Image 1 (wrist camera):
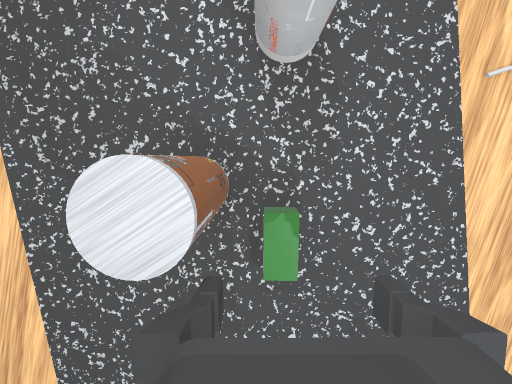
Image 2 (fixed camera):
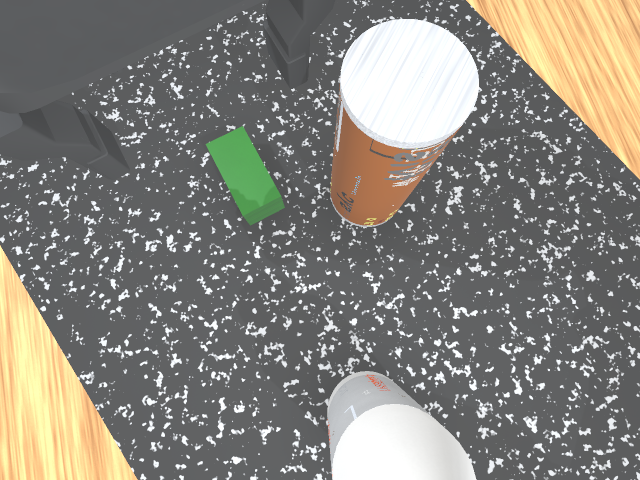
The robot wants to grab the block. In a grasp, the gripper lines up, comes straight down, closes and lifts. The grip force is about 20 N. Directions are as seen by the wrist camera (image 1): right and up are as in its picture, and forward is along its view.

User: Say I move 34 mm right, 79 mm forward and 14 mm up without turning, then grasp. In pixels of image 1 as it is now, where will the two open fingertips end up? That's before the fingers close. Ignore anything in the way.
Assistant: (273, 245) and (373, 245)

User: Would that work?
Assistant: No.

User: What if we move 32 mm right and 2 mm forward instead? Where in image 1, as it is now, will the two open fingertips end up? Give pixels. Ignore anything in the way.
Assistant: (278, 295) and (426, 294)

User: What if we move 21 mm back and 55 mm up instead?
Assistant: (218, 203) and (391, 201)

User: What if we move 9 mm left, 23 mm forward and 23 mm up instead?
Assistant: (214, 248) and (344, 247)

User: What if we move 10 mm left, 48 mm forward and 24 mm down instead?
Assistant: (217, 304) and (332, 303)
